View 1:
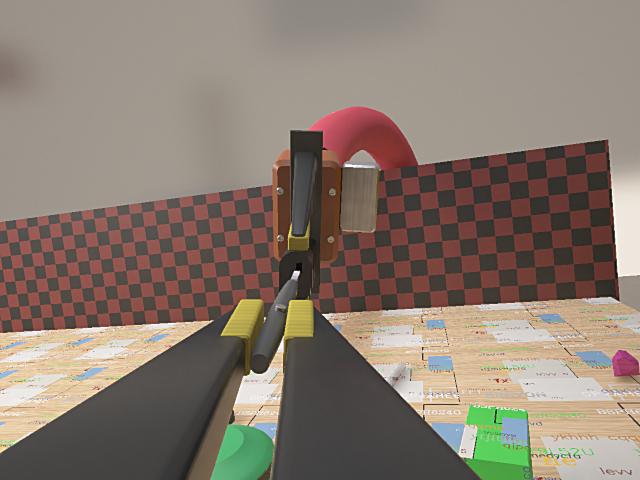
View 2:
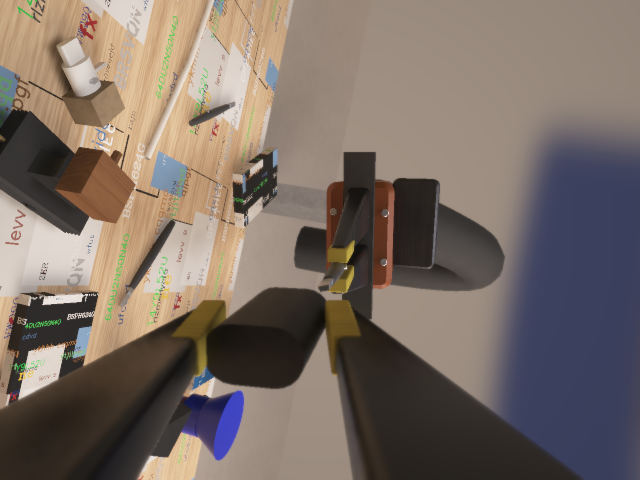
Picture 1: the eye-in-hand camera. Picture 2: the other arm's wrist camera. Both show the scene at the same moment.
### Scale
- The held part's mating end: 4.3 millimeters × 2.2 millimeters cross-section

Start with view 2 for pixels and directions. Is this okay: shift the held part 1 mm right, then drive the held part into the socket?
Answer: Not yet. That move goes the wrong way. Tilt the held part's back end 3° right and 3° up in the image, pivoting on its tip. Roll it 14° counterclockwise, as seen from its back end. Shift the held part 1 mm left. Then guide it straight in.
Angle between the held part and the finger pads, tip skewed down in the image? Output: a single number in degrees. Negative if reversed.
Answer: -4
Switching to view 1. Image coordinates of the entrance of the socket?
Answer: [298, 267]
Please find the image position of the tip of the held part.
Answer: [296, 275]
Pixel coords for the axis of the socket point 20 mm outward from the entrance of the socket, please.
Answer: [296, 277]
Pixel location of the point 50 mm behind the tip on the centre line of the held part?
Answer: [276, 321]
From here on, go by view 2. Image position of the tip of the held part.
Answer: [323, 288]
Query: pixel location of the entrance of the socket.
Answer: [306, 306]
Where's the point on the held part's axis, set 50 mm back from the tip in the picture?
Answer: [337, 267]
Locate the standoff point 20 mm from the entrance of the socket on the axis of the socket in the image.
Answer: [318, 290]
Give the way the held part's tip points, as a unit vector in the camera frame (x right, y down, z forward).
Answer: [-0.14, 0.08, -0.99]
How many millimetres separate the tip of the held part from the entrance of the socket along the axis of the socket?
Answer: 23 mm
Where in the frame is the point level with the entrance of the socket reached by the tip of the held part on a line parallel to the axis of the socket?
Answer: [310, 306]
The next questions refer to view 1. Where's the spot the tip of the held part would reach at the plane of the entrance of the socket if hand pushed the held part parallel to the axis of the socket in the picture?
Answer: [298, 264]
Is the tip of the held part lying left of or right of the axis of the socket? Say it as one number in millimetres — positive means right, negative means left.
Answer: 0
